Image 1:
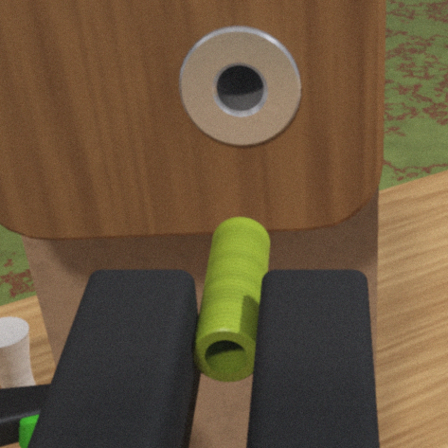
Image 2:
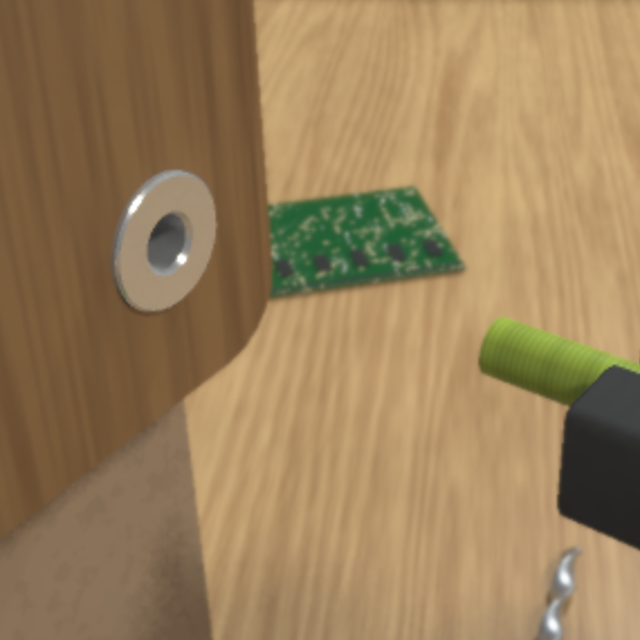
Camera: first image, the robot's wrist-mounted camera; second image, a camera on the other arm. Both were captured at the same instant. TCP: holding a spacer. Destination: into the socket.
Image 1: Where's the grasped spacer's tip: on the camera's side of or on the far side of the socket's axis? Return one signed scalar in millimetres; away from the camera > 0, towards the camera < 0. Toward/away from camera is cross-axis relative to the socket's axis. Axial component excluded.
0
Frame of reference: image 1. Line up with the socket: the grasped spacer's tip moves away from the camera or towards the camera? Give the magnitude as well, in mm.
0 mm
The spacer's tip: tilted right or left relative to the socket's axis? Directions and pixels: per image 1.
right
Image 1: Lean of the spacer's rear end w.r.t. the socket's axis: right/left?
left
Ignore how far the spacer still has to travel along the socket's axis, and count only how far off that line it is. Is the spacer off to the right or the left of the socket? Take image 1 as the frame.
It's off to the right.
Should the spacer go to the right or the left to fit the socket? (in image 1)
It should go to the left.
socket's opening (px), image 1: (240, 90)
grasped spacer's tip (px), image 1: (241, 242)
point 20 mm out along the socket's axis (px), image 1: (234, 149)
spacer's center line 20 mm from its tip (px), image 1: (226, 352)
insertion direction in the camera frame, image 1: [-0.03, -0.62, 0.78]
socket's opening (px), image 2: (170, 243)
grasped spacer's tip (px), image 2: (494, 345)
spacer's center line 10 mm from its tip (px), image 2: (582, 378)
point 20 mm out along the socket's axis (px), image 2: (300, 289)
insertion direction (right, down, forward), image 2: [-0.81, -0.26, 0.53]
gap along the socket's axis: 44 mm
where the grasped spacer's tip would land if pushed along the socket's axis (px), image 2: (179, 237)
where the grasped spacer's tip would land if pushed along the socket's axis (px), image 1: (251, 89)
